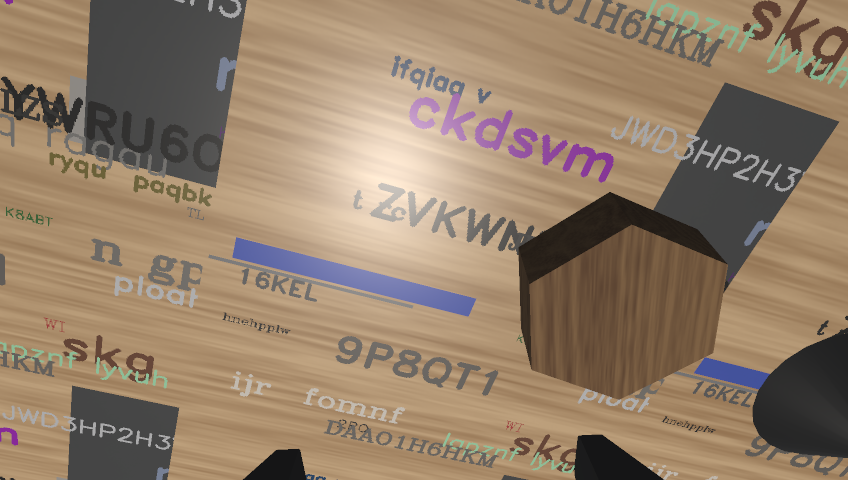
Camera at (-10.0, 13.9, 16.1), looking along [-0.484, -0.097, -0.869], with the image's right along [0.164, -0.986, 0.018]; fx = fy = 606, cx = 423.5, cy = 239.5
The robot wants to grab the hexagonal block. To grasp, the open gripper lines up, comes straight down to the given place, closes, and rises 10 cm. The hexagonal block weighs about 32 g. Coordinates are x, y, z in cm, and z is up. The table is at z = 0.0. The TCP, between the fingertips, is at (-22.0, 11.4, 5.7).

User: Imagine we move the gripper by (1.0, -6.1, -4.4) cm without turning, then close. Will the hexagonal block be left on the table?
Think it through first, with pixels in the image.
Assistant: Open fingertips: (520, 350) and (737, 339)
Their height above the table: 1.3 cm
Way in: clear.
The fingers overlap it by 0.7 cm from their tips.
Width at the pads: 5.5 cm
Once gripped, the pads press on it head-on.
Weight: about 32 g
Center of mass: (614, 299), 1.6 cm horizontally from the middle of where it's gripped
The pads can hold that.
Answer: No.

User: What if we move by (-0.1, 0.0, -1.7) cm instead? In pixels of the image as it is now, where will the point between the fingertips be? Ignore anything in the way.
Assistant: (436, 410)

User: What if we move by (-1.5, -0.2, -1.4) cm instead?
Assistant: (436, 456)
